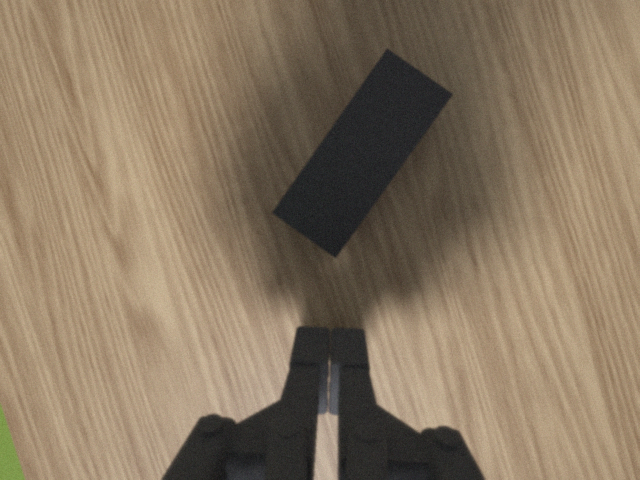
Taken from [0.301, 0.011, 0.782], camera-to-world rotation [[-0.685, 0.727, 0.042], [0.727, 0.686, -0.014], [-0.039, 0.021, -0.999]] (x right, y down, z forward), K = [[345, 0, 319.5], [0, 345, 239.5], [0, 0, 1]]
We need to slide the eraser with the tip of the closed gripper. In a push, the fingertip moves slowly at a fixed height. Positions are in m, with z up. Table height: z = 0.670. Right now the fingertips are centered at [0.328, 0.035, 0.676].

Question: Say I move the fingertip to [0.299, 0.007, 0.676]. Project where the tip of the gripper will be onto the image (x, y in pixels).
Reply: [328, 220]

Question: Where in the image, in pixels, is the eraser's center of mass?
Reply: [359, 159]

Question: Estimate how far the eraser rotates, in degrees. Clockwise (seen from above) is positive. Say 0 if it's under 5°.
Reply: 9

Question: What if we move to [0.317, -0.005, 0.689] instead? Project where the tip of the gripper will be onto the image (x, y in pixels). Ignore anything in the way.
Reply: [247, 236]
